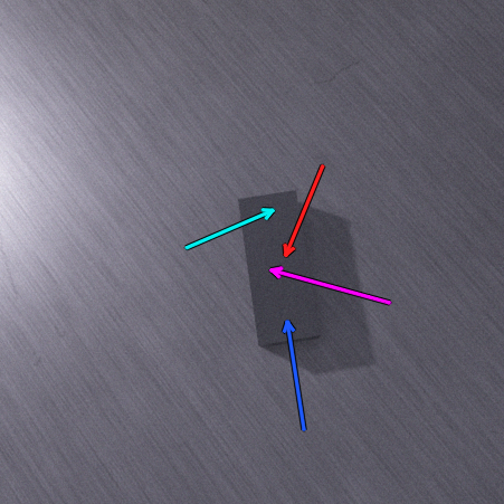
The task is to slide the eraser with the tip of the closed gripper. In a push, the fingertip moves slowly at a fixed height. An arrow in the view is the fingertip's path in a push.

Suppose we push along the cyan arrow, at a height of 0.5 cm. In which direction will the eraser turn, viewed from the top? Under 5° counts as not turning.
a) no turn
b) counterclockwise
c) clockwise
c
